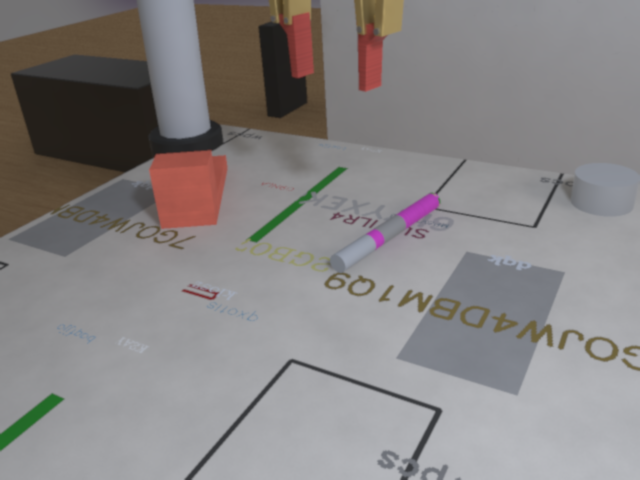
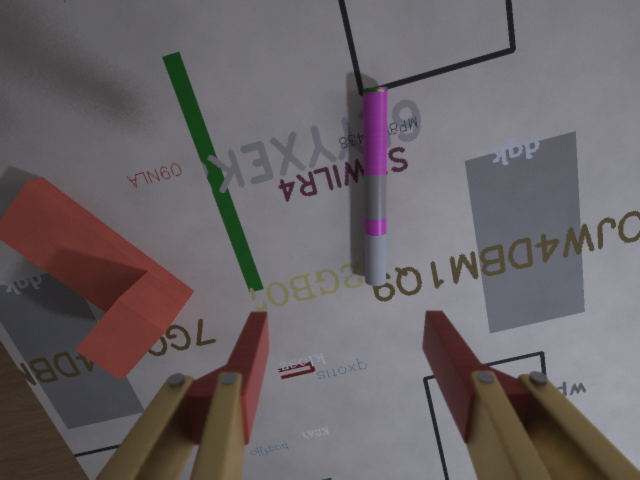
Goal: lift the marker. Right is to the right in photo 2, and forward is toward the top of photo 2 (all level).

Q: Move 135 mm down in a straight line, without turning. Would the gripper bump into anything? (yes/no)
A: yes
